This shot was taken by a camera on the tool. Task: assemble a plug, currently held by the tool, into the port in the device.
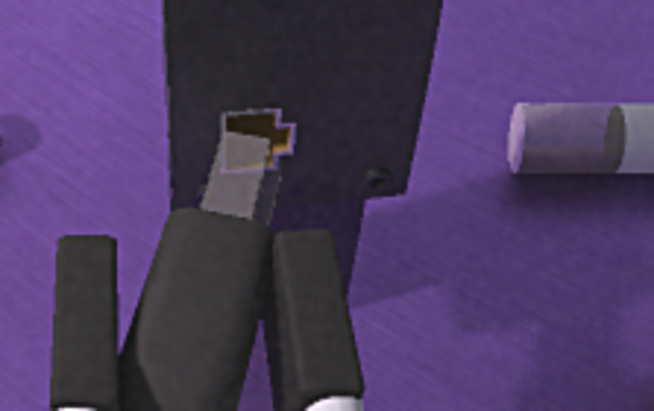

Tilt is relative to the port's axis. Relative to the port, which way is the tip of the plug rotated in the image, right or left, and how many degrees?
Right, 18 degrees

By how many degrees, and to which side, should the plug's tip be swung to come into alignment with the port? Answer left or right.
18 degrees, left

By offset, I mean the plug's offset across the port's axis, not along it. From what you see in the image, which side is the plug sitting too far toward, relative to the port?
The left

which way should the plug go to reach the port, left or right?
right

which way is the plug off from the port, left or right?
left
